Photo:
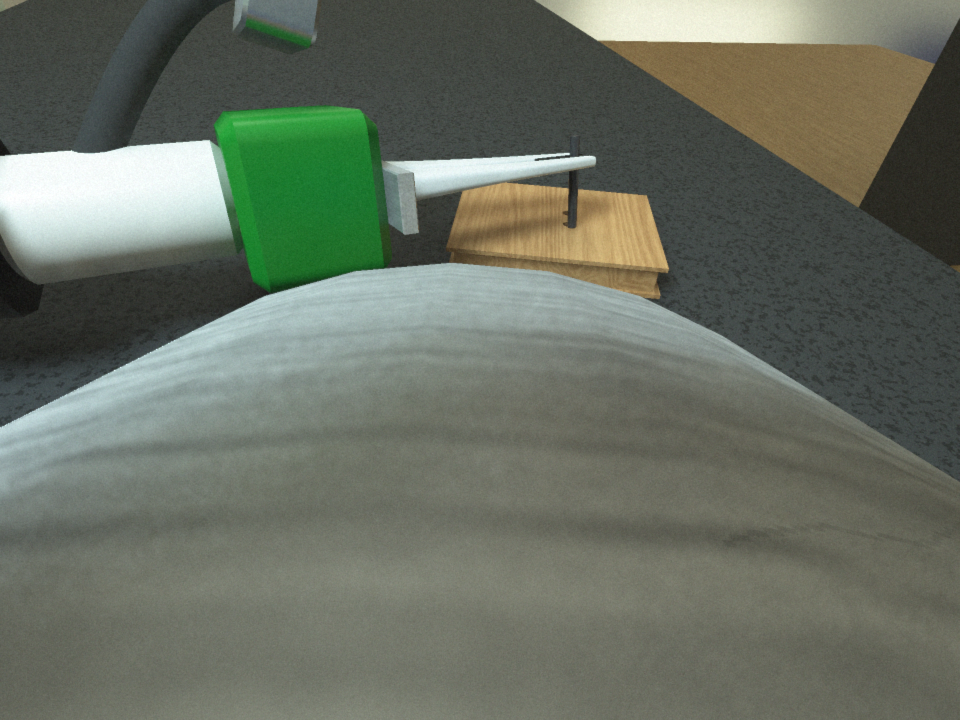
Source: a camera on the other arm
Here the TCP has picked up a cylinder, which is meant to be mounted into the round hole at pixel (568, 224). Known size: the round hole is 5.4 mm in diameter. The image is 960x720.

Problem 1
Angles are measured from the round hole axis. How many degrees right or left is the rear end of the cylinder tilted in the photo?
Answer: 8° left.
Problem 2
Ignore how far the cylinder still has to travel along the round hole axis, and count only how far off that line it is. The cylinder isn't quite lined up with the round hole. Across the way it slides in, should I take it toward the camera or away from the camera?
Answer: away
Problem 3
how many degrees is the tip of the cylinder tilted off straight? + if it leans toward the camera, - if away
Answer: +13°
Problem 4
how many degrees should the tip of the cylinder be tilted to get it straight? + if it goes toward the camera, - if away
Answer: -13°
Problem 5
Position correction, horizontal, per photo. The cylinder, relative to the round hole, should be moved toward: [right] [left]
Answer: Left
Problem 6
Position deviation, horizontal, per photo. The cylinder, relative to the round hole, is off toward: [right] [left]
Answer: Right
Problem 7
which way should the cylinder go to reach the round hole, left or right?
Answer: left
